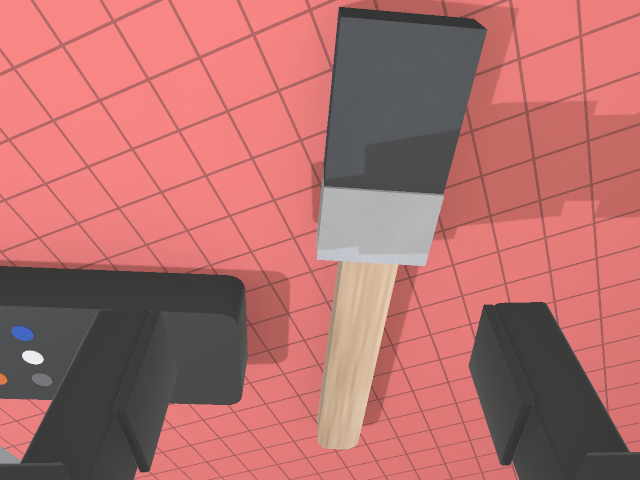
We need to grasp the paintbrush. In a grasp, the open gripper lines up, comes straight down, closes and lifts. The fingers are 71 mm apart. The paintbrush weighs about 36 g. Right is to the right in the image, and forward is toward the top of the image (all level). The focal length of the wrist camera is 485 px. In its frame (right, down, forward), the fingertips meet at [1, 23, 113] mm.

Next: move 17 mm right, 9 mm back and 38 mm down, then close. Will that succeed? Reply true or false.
false

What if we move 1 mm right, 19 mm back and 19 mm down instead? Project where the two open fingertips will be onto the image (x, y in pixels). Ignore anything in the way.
[201, 338] and [447, 334]
